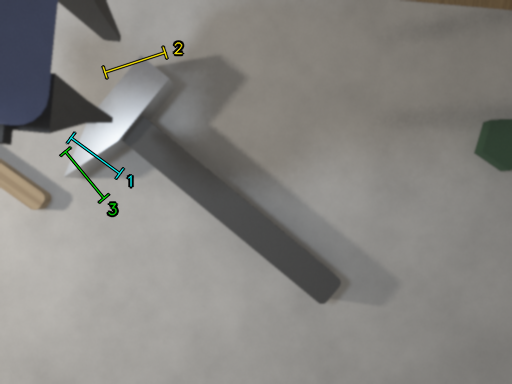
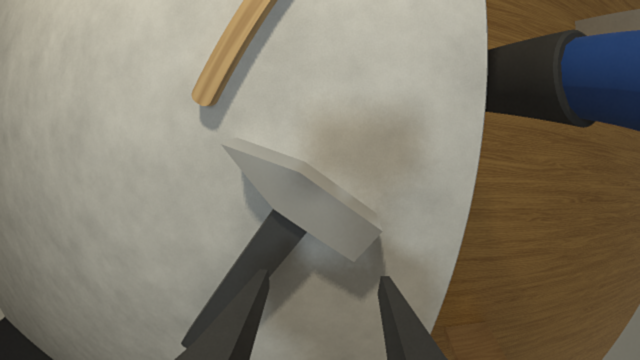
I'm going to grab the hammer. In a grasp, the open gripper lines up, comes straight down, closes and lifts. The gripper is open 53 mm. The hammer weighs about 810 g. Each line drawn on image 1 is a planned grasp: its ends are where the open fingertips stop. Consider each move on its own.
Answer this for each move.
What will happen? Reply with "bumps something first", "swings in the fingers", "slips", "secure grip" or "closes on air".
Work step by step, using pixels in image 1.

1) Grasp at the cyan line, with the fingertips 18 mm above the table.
Open fingertips: [71, 137] and [119, 173]
Way in: clear.
The fingers overlap it by 13 mm from their tips.
Width at the pads: 20 mm
Once gripped, the pads press on it about 15° from head-on.
Weight: about 810 g
Center of mass: [136, 125], 45 mm horizontally from the middle of where it's gripped
That's more twist than the pads can resist.
Answer: swings in the fingers

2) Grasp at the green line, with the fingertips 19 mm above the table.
Open fingertips: [65, 151] and [103, 198]
Way in: clear.
The fingers overlap it by 12 mm from their tips.
Width at the pads: 10 mm
Once gripped, the pads press on it about 15° from head-on.
Weight: about 810 g
Center of mass: [136, 125], 63 mm horizontally from the middle of where it's gripped
That's more twist than the pads can resist.
Answer: swings in the fingers
